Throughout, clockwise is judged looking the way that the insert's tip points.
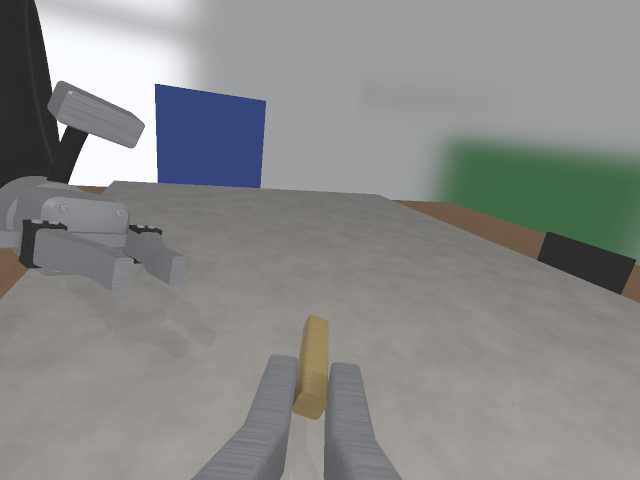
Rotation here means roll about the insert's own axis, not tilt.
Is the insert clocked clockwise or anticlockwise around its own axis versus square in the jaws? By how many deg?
Clockwise, 16°
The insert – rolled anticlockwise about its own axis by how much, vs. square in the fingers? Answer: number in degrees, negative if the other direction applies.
-16
